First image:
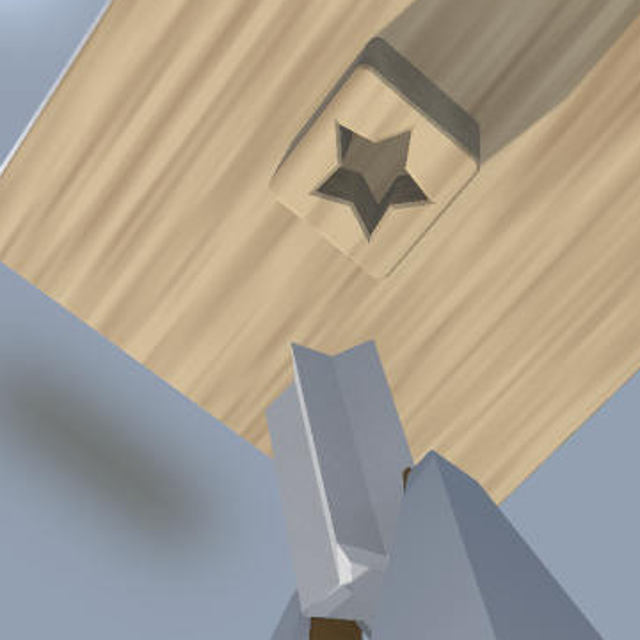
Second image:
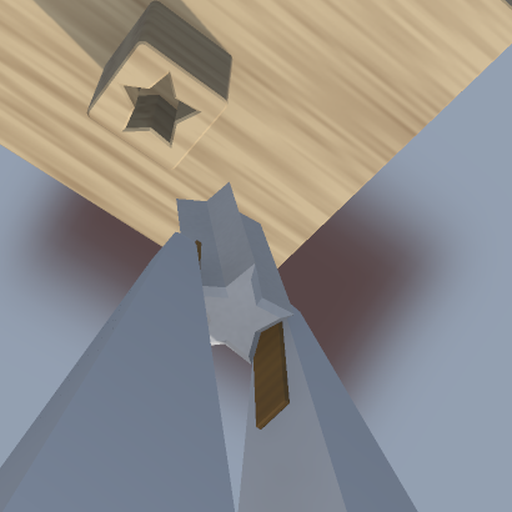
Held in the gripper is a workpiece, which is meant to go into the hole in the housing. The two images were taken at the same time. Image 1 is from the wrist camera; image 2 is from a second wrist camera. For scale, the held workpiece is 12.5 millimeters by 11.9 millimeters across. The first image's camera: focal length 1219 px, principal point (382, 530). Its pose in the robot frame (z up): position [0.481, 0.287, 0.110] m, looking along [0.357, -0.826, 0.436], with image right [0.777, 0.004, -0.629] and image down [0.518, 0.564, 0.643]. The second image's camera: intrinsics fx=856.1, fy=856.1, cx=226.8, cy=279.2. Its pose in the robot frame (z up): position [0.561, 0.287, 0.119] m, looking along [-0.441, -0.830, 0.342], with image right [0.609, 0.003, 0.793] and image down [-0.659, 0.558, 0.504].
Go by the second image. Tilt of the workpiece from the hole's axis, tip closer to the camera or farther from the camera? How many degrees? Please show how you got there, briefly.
Tip at (213, 222)
30 mm back along its center line: (235, 316)
If it were straight, that would be at (196, 371)
The difference has a component of 53.4 px closer to the camera
At about 6.66 px/mm, that's 53.4 / 6.66 = 8.0 mm
Its rear end leans asin(8.0 / 30) = 15° that way, so its tip points farther from the camera
Answer: 15° farther
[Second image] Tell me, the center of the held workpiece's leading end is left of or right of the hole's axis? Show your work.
Tip at (213, 222), hole at (156, 109)
Gap along the axis ≈ 30.6 mm
Pushed straight in, it lands at (225, 120)
Its miss has a component of 70.0 px right
Scale that way ≈ 5.94 px/mm
Offset = 70.0 / 5.94 = 11.8 mm
Answer: right
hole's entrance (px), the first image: (372, 177)
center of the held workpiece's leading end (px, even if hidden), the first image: (329, 384)
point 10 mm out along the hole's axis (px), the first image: (365, 202)
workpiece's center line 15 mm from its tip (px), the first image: (353, 477)
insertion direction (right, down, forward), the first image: [0.07, -0.51, 0.86]
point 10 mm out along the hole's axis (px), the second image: (148, 138)
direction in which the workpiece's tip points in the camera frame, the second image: [-0.09, -0.40, 0.91]
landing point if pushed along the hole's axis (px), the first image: (356, 277)
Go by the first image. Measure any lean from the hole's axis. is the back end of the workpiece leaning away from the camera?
yes
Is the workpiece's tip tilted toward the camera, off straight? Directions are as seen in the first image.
Yes.
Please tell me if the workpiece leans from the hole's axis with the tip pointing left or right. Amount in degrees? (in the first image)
16° left
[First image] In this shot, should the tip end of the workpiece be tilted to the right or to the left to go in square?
It should be tilted to the right.
